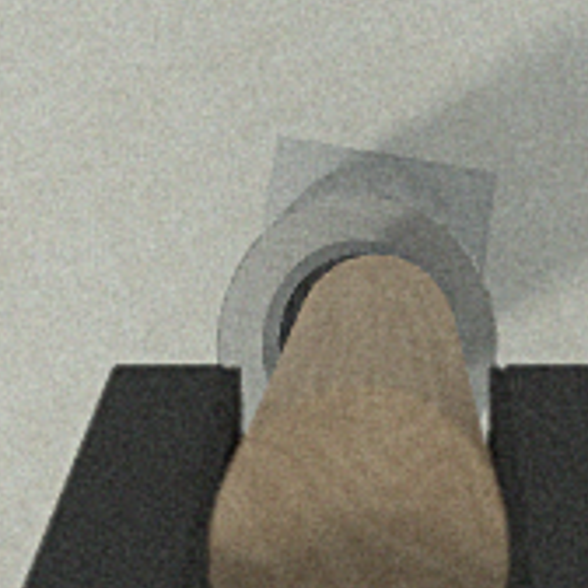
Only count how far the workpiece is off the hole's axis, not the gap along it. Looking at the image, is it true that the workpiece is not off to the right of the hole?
No

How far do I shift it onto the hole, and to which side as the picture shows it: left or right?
3 mm to the left

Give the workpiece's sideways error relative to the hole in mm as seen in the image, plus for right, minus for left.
+3 mm

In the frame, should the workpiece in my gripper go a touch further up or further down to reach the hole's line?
down
